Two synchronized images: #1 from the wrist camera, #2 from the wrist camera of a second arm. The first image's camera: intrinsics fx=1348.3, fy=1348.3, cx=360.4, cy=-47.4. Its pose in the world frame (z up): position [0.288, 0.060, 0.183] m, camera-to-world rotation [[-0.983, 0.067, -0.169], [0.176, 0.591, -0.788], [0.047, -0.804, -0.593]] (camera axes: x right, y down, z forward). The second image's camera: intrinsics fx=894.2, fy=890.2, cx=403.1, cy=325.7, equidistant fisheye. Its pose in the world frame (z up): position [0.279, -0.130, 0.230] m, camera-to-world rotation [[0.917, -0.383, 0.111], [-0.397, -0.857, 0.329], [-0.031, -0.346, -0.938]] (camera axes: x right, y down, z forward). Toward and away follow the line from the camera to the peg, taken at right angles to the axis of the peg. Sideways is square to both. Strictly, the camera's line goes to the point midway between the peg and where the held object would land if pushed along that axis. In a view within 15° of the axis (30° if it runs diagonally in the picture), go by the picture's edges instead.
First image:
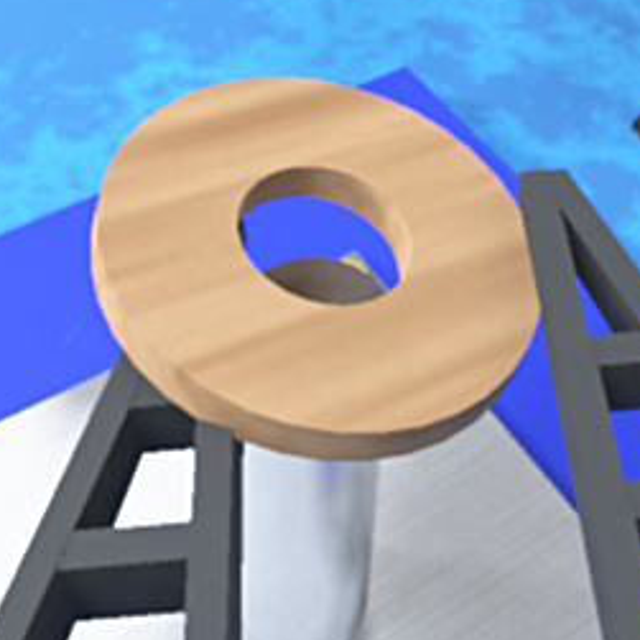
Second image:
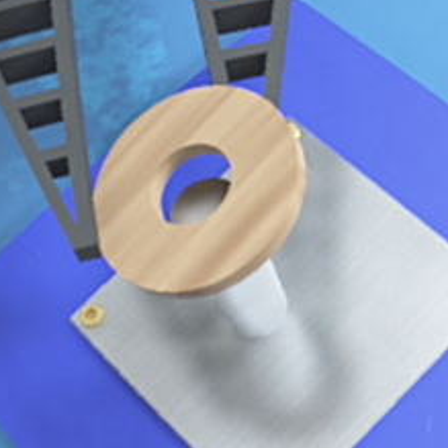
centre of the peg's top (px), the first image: (314, 318)
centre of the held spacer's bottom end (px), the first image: (314, 263)
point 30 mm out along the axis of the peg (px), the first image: (323, 112)
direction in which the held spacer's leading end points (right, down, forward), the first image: [-0.24, 0.79, 0.57]
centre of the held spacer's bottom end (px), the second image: (200, 193)
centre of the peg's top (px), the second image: (208, 211)
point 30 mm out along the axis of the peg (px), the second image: (172, 137)
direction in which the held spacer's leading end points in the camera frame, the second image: [0.22, 0.29, 0.93]
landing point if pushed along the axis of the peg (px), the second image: (209, 212)
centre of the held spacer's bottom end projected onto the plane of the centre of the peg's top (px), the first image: (312, 316)
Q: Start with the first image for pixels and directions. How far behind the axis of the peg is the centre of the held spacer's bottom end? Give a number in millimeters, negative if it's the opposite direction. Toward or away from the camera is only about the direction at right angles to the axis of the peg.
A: 0.2
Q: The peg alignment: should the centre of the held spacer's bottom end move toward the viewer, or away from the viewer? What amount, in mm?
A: toward, 0.2 mm
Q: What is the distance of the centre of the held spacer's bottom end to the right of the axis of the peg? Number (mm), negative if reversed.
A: -0.2
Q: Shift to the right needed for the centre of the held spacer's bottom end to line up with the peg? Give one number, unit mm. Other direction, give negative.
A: 0.2
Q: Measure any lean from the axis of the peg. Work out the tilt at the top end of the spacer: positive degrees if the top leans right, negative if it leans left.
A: +11°
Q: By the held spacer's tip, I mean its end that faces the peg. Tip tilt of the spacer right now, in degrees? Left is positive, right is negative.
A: +11°
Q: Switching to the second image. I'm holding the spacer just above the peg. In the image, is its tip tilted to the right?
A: Yes
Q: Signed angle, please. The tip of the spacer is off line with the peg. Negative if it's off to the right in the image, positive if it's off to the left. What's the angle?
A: -11°
